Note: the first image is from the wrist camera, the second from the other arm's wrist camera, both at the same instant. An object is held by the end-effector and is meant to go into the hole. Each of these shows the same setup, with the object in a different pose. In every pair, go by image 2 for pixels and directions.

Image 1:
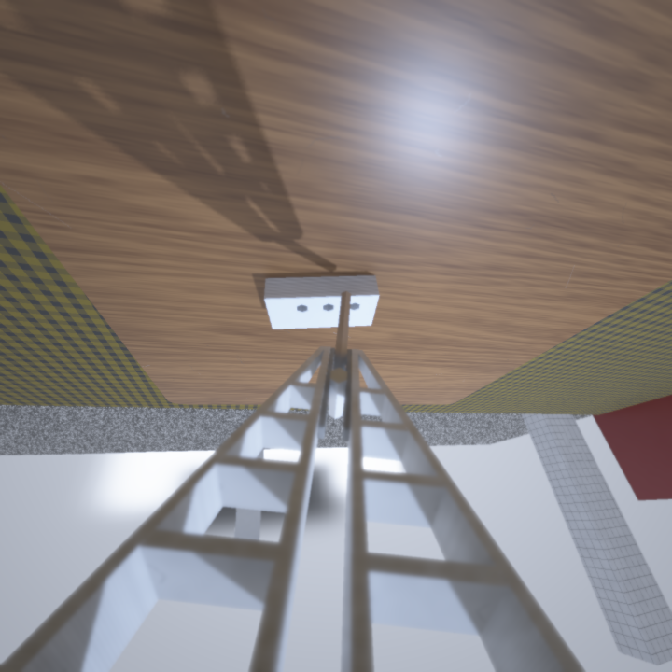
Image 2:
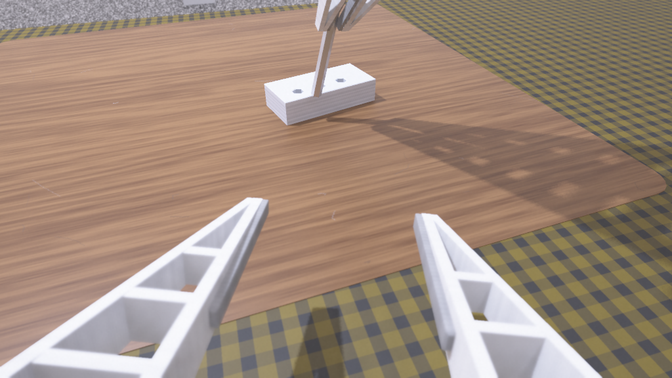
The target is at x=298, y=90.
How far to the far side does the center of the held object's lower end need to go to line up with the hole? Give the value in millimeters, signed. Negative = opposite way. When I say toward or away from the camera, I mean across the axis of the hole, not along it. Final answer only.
7.2
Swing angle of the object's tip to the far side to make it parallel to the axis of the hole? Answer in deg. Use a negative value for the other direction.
-4
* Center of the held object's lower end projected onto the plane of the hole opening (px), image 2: x=316, y=96
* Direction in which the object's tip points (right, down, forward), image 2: [-0.21, 0.73, 0.65]

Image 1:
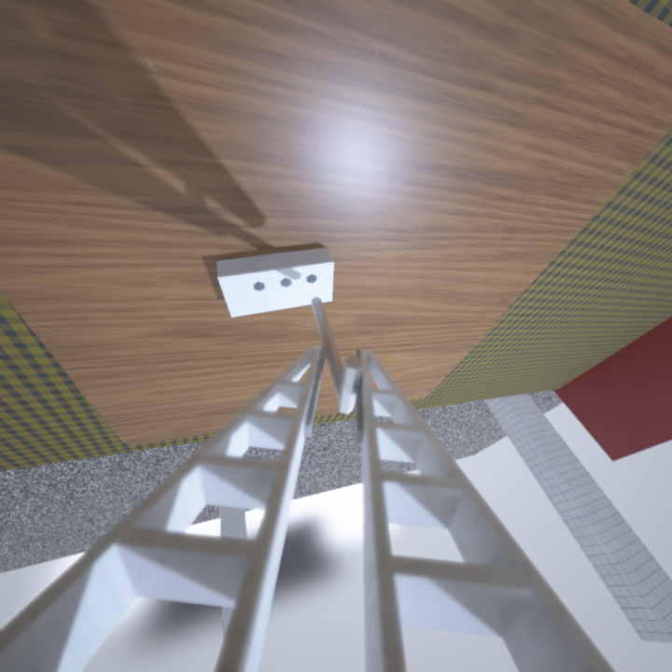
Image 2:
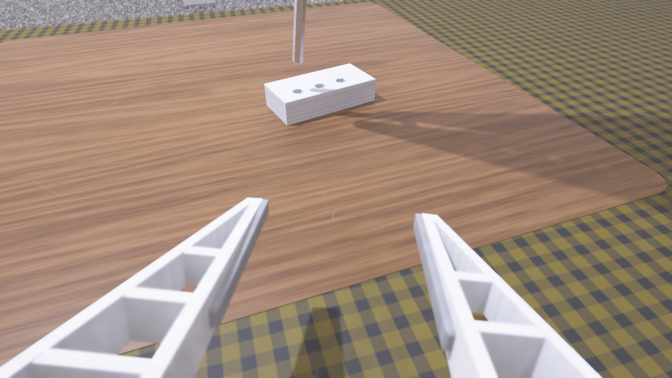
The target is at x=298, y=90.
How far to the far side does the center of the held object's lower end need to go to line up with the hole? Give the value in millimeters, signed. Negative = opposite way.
-1.3
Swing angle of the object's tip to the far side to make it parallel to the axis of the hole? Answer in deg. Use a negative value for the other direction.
-5
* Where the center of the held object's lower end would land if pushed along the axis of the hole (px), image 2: x=299, y=89
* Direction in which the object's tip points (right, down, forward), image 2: [-0.10, 0.73, 0.68]

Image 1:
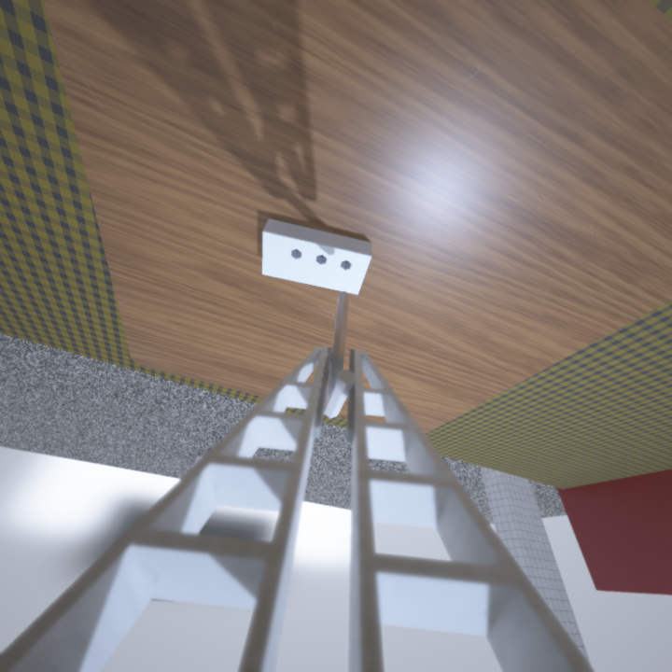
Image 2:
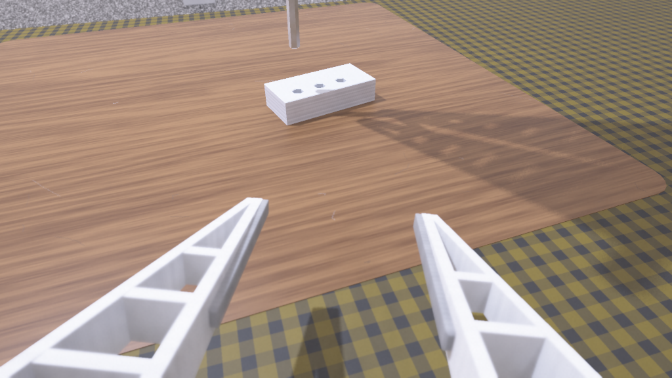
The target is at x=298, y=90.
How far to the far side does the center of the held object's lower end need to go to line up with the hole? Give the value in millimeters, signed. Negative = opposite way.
0.0
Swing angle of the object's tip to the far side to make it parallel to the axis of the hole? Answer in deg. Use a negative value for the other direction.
0
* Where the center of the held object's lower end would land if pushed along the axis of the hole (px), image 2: x=297, y=91
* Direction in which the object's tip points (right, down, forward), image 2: [0.00, 0.79, 0.62]

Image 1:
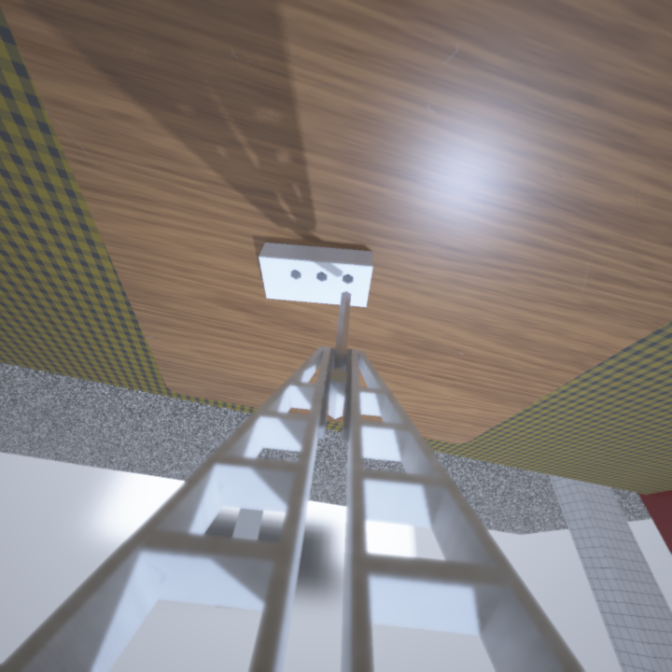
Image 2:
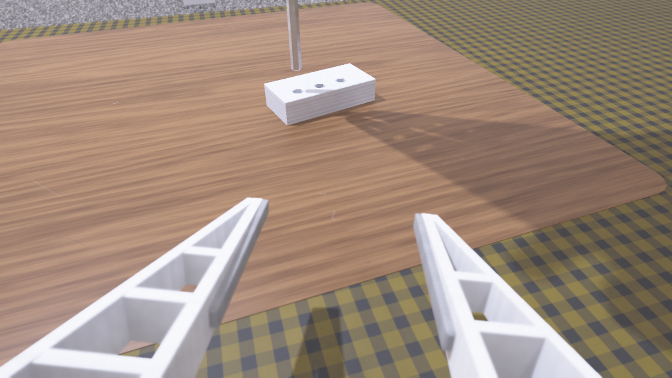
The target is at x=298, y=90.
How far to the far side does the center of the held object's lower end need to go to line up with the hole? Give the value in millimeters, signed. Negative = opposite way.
0.0
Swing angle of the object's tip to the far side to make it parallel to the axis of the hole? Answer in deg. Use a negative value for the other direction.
0
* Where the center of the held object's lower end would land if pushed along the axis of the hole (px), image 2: x=298, y=90
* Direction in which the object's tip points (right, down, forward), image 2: [0.01, 0.78, 0.62]

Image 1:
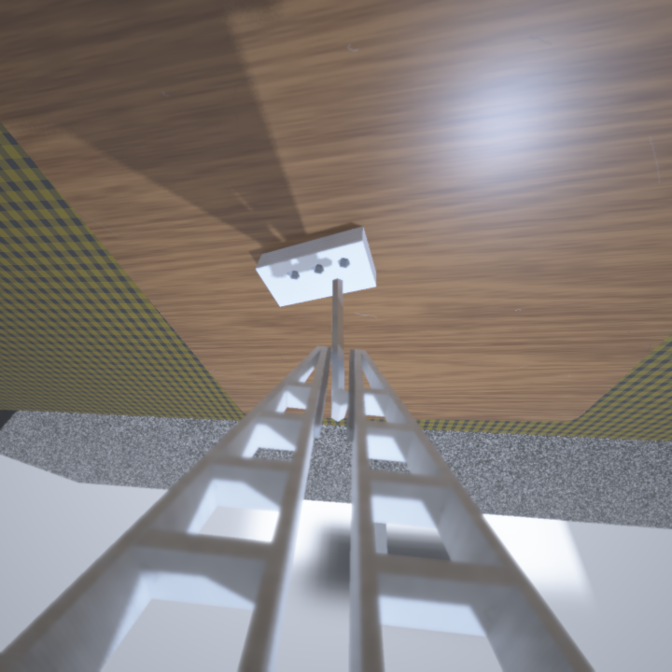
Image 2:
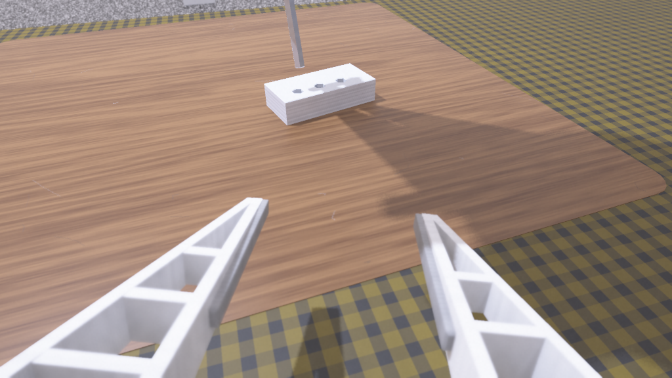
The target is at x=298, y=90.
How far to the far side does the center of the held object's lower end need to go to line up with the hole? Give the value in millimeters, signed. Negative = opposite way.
-1.6
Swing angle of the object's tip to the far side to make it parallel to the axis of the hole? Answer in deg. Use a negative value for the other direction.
13
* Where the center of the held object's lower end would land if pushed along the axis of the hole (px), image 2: x=301, y=89
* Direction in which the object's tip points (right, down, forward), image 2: [0.13, 0.89, 0.43]
